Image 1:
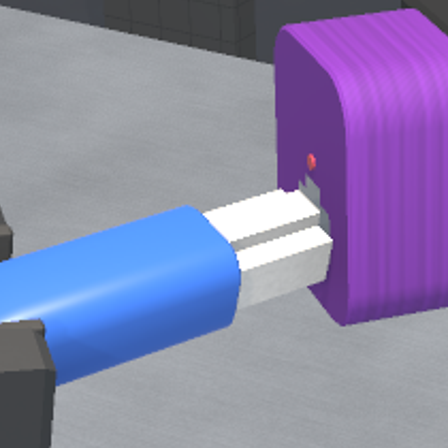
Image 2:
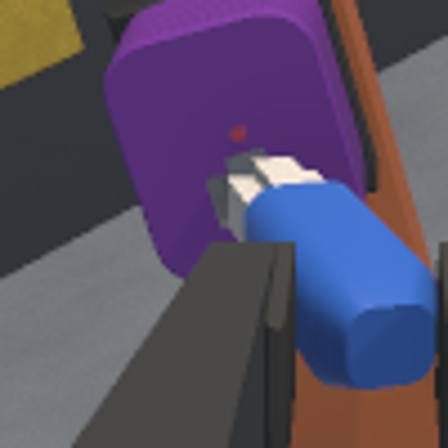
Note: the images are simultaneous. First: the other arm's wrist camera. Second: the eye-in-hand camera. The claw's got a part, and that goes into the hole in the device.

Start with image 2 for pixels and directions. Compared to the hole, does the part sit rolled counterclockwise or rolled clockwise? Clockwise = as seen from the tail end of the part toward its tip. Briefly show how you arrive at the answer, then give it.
Across its tip, its midline runs from (228, 201) to (313, 193)
Matched to the hole, that would run from (229, 213) to (312, 181)
So it's rolled about 16° clockwise
Final answer: clockwise

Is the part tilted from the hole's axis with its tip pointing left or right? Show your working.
Tip at (271, 197)
50 mm back along its center line: (389, 344)
If it were straight, that would be at (249, 394)
The difference has a component of 133.7 px right
At about 9.85 px/mm, that's 133.7 / 9.85 = 13.6 mm
Its tail end leans asin(13.6 / 50) = 16° that way, so its tip points left
Final answer: left

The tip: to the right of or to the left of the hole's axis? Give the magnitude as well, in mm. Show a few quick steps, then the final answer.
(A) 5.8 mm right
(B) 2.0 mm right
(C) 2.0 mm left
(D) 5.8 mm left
Tip at (271, 197), hole at (256, 191)
Gap along the axis ≈ 2.0 mm
Pushed straight in, it lands at (271, 191)
Its miss has a component of 15.2 px right
Scale that way ≈ 7.56 px/mm
Offset = 15.2 / 7.56 = 2.0 mm
Final answer: B

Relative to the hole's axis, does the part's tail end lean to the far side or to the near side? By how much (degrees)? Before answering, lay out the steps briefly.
Tip at (271, 197)
50 mm back along its center line: (389, 344)
If it were straight, that would be at (249, 394)
The difference has a component of 53.8 px to the near side
At about 8.85 px/mm, that's 53.8 / 8.85 = 6.1 mm
Its tail end leans asin(6.1 / 50) = 7° that way, so its tip points to the far side
Final answer: near side, 7°
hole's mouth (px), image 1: (314, 221)
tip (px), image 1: (304, 233)
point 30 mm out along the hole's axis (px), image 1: (89, 258)
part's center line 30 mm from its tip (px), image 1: (106, 298)
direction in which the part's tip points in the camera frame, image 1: [0.77, -0.28, 0.58]
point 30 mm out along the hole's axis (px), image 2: (242, 295)
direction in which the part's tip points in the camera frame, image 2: [-0.29, -0.18, 0.94]
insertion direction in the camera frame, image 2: [-0.01, -0.28, 0.96]
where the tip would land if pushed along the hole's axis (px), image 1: (319, 231)
